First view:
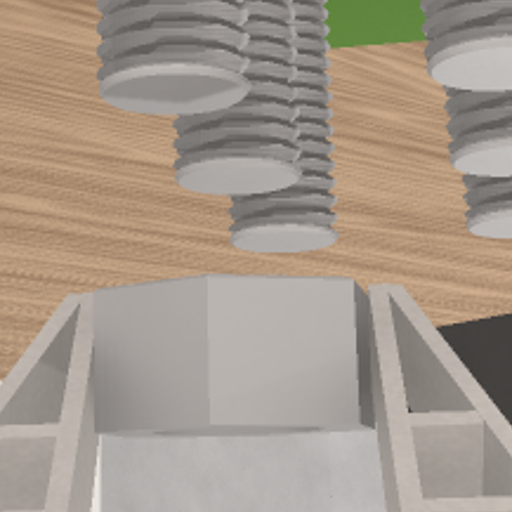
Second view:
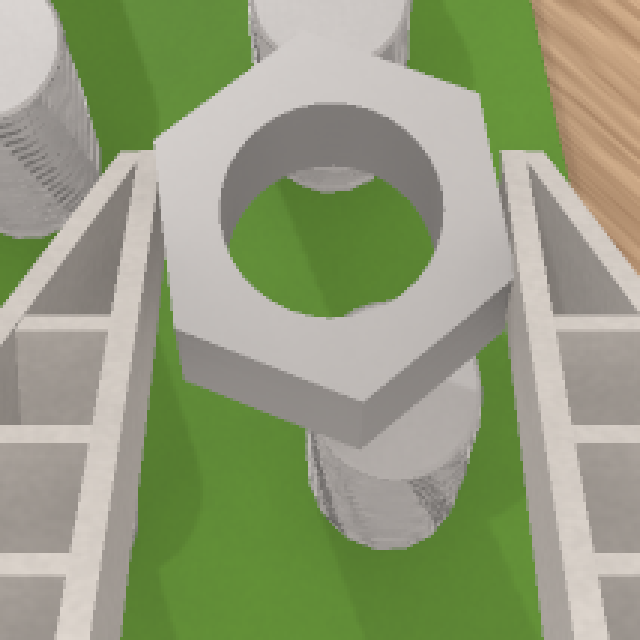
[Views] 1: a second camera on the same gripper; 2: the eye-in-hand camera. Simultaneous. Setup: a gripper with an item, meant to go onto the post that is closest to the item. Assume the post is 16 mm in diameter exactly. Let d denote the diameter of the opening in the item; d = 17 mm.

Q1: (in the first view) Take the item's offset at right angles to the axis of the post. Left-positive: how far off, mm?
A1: -5.7 mm
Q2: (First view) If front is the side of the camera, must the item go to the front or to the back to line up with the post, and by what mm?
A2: To the front, 5.3 mm.
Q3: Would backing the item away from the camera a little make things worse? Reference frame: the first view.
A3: Yes
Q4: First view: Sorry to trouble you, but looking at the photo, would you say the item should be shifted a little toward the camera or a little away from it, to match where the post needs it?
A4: toward
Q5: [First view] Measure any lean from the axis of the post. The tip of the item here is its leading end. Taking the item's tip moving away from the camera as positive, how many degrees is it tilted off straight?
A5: -3.6°
